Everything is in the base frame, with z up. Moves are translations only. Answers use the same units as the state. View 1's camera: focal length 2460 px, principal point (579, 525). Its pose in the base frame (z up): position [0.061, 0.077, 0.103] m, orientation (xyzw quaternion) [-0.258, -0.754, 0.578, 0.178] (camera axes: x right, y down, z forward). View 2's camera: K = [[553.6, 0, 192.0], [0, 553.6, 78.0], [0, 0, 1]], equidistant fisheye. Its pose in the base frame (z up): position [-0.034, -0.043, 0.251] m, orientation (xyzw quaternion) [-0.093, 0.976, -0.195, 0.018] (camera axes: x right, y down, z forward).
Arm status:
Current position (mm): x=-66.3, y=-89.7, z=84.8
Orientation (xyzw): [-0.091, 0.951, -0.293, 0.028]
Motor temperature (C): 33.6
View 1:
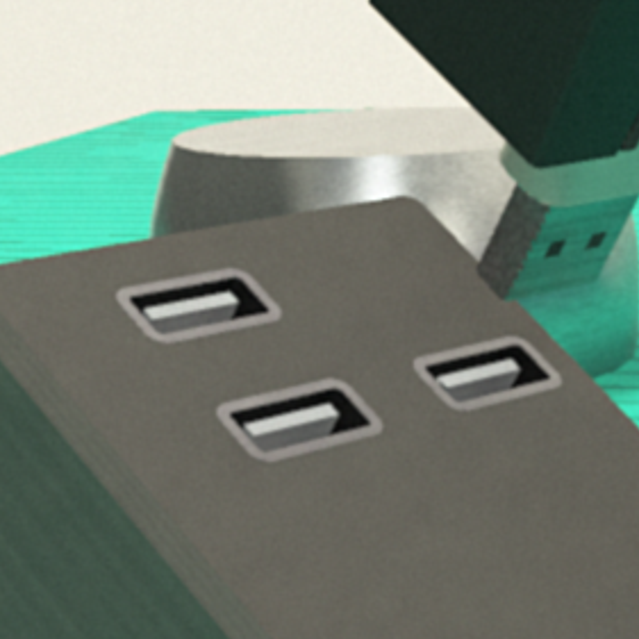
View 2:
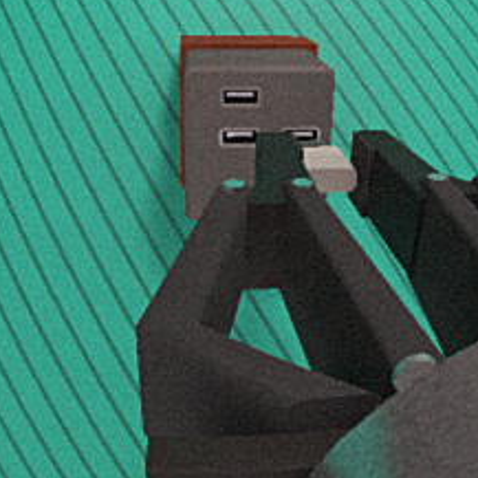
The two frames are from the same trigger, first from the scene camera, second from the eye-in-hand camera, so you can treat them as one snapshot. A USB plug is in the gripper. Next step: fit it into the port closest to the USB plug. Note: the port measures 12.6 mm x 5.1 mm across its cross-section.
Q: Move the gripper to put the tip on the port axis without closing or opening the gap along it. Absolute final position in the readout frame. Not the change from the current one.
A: x=-66.3, y=-89.7, z=84.8
